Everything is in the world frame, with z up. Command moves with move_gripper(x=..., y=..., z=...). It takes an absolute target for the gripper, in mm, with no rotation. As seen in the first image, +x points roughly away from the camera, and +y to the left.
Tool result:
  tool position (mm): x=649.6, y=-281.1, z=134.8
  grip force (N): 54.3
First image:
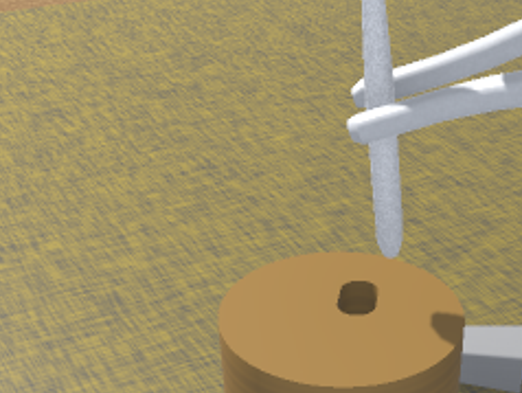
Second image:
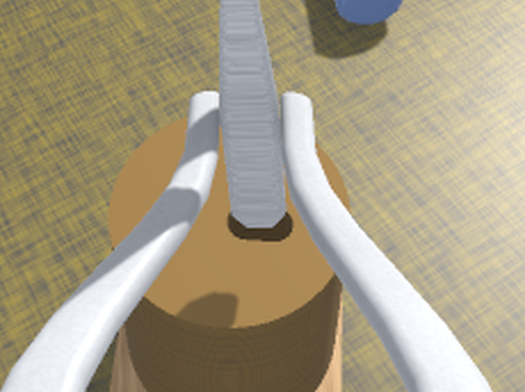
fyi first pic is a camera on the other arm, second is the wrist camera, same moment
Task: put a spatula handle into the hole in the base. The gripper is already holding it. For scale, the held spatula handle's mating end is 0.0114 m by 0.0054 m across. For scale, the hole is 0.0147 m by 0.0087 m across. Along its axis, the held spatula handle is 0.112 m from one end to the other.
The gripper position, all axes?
x=649.6, y=-281.1, z=134.8
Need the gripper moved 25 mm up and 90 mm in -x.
move_gripper(x=559.6, y=-281.1, z=159.8)
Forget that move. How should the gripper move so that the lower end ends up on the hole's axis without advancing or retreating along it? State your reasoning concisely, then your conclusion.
Now at x=649.6, y=-281.1, z=134.8
Move by x=-0.2, y=7.1, z=0.0
x: 649.6 - 0.2 = 649.4
y: -281.1 + 7.1 = -274.0
z: 134.8 + 0.0 = 134.8
Final answer: move_gripper(x=649.4, y=-274.0, z=134.8)
